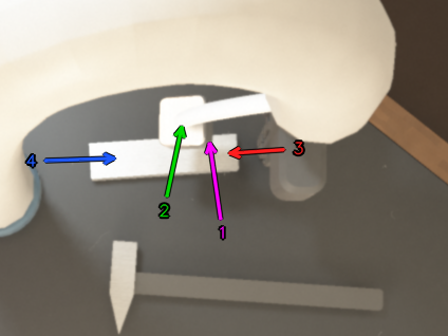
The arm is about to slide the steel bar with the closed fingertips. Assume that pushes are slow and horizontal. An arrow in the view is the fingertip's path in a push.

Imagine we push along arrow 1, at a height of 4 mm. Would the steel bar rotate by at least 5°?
Yes.
